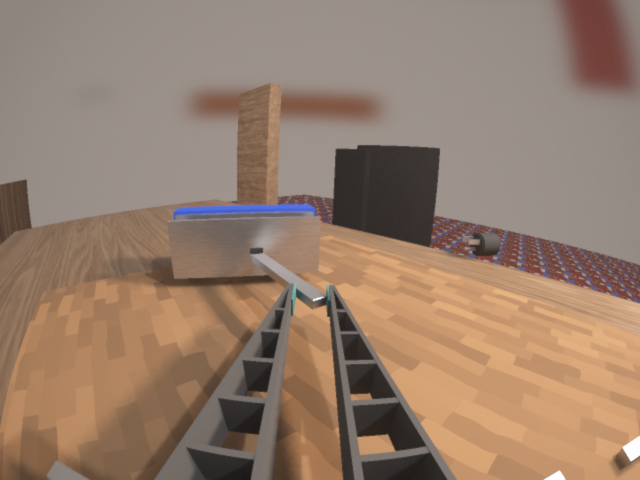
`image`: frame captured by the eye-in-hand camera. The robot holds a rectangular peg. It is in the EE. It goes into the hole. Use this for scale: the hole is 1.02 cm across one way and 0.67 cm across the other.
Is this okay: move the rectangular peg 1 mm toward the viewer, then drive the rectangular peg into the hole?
Not yet. Tilt the rectangular peg's tail end 20.4° to the left and 2.5° toward the viewer, pivoting on its tip. Then make that move, and guide it straight in.
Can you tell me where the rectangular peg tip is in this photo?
(257, 257)
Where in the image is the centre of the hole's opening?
(256, 251)
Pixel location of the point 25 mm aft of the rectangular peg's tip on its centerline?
(273, 268)
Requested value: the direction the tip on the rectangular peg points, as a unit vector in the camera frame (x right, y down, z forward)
[-0.59, -0.24, 0.77]
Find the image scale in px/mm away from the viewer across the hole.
1.3
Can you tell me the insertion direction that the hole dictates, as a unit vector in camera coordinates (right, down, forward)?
[-0.27, -0.27, 0.93]
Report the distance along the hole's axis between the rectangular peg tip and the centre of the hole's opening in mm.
9 mm
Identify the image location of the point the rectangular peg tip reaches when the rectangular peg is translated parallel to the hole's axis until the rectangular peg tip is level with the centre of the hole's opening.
(257, 253)
